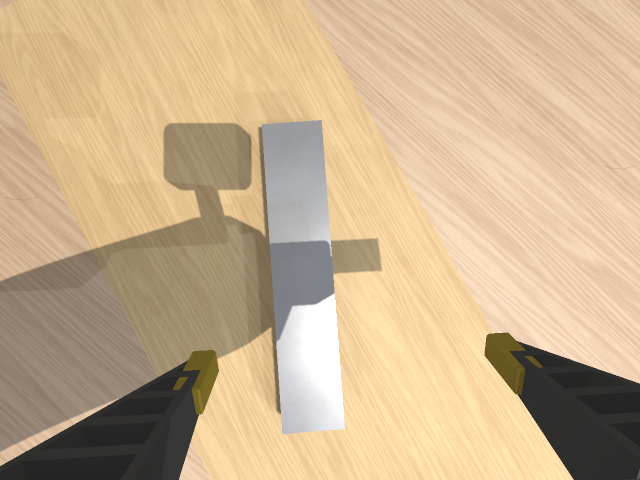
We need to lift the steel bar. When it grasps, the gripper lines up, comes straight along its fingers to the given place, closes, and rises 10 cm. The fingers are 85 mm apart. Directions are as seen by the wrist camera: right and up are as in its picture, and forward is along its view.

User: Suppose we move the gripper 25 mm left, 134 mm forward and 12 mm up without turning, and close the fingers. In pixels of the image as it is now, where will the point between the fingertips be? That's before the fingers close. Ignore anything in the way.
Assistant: (299, 273)

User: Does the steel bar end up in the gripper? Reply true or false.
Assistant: true
